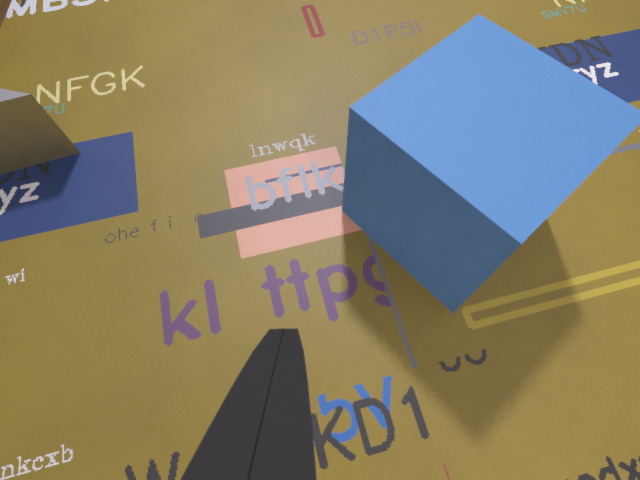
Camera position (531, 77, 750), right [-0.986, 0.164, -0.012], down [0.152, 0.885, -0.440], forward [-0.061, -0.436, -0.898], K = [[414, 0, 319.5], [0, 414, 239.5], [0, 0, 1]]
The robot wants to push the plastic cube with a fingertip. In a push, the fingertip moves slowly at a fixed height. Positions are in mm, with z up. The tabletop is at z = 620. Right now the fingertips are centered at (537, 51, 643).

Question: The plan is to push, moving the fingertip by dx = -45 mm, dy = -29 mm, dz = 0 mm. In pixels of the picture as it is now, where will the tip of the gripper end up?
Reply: (423, 211)

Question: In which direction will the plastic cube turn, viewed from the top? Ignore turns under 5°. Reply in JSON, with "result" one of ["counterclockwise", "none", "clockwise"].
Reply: {"result": "none"}
